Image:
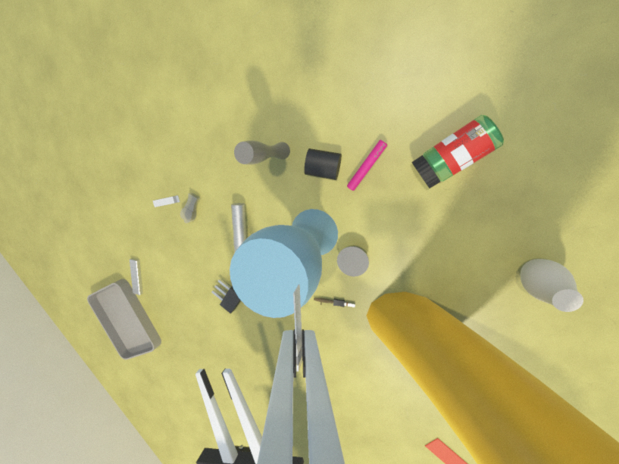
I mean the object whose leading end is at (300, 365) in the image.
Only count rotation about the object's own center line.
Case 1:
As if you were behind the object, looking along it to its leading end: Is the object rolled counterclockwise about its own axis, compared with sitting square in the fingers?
no
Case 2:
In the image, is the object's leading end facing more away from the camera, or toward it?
away
